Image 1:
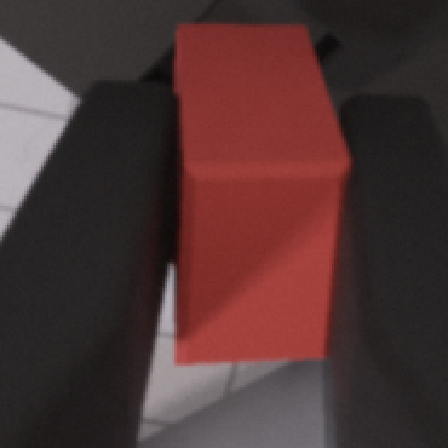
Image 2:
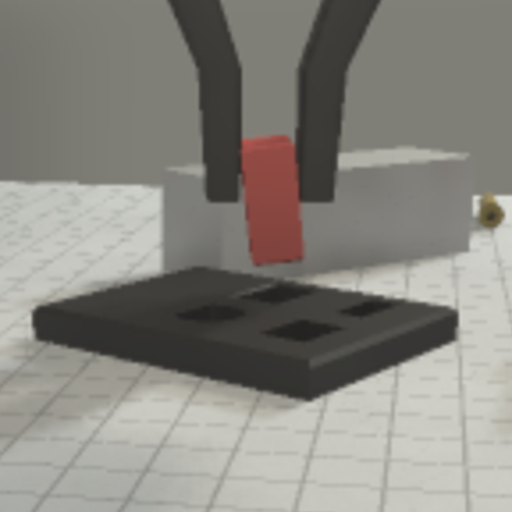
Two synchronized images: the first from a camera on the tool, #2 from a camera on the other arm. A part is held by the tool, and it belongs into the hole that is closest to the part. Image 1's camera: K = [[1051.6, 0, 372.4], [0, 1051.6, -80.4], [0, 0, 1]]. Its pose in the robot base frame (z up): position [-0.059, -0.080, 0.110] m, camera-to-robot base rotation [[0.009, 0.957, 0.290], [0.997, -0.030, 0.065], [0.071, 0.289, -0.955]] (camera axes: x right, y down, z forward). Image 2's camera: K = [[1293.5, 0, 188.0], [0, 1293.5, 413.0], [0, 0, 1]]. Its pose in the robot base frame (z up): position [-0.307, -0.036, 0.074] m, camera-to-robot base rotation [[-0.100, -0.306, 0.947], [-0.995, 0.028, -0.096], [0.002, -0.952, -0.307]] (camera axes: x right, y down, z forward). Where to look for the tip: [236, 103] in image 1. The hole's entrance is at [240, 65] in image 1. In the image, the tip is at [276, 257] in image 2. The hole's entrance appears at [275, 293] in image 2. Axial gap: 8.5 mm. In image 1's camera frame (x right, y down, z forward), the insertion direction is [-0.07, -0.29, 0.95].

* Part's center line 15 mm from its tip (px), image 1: [248, 185]
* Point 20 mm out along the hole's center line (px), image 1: [229, 163]
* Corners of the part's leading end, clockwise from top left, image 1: [186, 29], [294, 30], [283, 172], [179, 174]
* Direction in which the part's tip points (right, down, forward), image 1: [-0.19, -0.29, 0.94]
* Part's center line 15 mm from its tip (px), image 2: [270, 192]
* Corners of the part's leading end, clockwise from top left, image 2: [253, 253], [296, 248], [301, 261], [256, 266]
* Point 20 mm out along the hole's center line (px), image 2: [277, 207]
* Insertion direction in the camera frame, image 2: [0.00, 0.95, 0.31]
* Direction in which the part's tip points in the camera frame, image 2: [0.12, 0.94, 0.31]
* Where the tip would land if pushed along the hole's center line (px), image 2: [275, 293]
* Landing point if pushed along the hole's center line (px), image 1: [240, 65]

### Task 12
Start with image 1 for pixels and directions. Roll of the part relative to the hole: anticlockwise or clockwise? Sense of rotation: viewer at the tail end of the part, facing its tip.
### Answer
Anticlockwise

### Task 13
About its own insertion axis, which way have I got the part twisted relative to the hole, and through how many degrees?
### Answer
Counterclockwise, through 39 degrees.

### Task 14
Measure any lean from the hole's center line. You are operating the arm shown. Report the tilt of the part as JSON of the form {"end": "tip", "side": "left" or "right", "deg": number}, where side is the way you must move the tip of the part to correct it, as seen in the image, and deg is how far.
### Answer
{"end": "tip", "side": "right", "deg": 7}

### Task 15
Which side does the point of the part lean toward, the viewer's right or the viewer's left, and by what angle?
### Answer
The viewer's left, 7°
